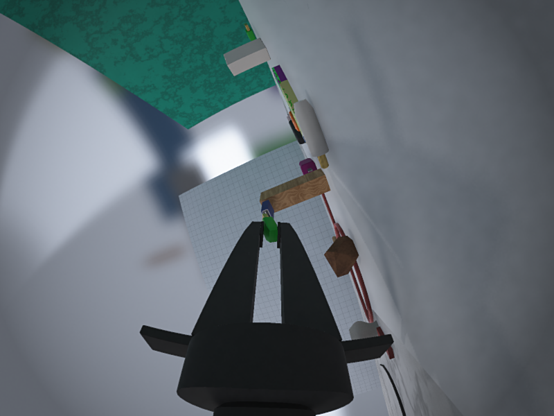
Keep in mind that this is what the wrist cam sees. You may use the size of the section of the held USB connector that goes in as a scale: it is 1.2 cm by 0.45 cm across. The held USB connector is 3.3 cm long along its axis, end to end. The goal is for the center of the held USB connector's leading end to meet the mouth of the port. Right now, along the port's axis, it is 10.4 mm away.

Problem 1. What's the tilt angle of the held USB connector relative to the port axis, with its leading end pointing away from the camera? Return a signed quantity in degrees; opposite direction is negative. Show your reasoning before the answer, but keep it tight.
Leading end at (264, 218)
30 mm back along its center line: (272, 234)
If it were straight, that would be at (262, 235)
The difference has a component of 1.1 px closer to the camera
At about 0.95 px/mm, that's 1.1 / 0.95 = 1.2 mm
Its tail end leans asin(1.2 / 30) = 2° that way, so its leading end points farther from the camera
Answer: 2

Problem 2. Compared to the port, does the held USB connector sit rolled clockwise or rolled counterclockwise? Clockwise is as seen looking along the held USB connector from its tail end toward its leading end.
Clockwise

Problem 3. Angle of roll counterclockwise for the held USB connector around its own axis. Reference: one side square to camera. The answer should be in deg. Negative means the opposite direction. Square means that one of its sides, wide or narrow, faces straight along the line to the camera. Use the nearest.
-25

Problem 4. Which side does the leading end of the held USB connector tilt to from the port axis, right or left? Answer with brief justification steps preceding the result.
Leading end at (264, 218)
30 mm back along its center line: (272, 234)
If it were straight, that would be at (262, 235)
The difference has a component of 9.6 px right
At about 1.14 px/mm, that's 9.6 / 1.14 = 8.4 mm
Its tail end leans asin(8.4 / 30) = 16° that way, so its leading end points left
Answer: Left
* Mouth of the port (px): (267, 215)
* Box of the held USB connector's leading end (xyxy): [262, 213, 266, 224]
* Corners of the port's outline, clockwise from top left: (262, 211), (267, 209), (272, 219), (267, 221)
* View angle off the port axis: 28 deg
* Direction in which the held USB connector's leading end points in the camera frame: [-0.29, -0.41, 0.87]
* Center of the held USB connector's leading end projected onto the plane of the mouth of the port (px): (264, 213)
